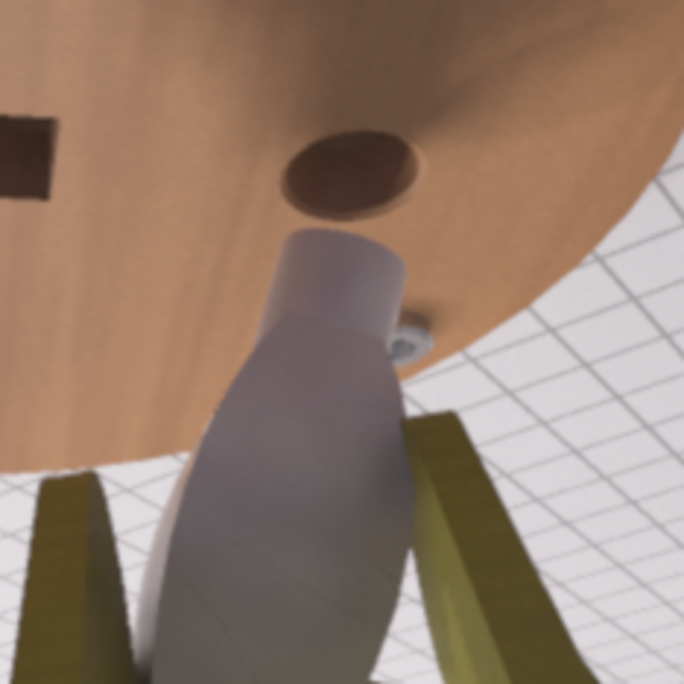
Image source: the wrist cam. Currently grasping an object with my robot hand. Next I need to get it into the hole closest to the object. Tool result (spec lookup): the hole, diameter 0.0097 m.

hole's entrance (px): (353, 178)
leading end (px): (344, 255)
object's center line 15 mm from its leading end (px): (291, 463)
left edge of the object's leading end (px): (284, 244)
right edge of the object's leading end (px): (405, 267)
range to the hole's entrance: 10.8 cm
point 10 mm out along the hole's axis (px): (370, 293)
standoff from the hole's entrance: 7 mm
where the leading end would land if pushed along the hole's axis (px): (333, 173)
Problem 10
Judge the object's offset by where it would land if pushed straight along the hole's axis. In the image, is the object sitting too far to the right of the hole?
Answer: No
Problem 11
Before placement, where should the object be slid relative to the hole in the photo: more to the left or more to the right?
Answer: It should be slid more to the right.
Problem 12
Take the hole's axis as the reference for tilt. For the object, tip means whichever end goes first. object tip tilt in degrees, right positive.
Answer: 21
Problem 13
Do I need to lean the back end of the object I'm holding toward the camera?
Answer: Yes.
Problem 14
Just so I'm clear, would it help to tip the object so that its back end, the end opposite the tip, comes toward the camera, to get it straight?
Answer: Yes
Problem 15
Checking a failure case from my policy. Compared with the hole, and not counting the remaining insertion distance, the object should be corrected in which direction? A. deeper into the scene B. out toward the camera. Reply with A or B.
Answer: A
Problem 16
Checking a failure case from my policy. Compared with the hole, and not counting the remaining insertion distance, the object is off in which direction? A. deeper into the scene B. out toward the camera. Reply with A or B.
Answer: B
